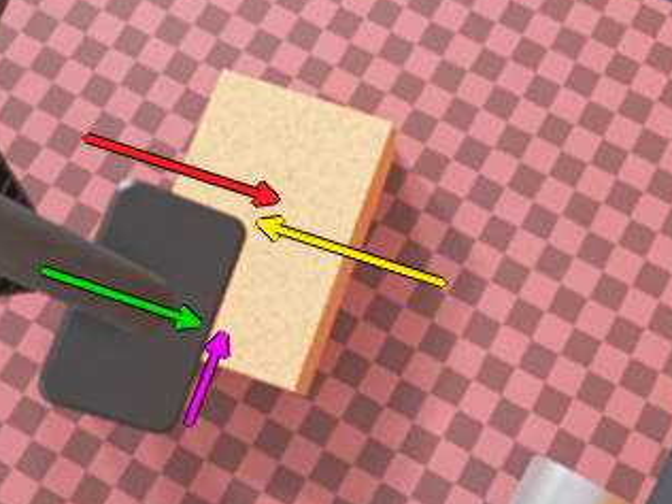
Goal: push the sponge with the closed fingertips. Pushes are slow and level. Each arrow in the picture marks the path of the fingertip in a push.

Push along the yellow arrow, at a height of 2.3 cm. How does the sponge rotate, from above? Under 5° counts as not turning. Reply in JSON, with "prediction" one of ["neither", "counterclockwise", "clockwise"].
{"prediction": "neither"}
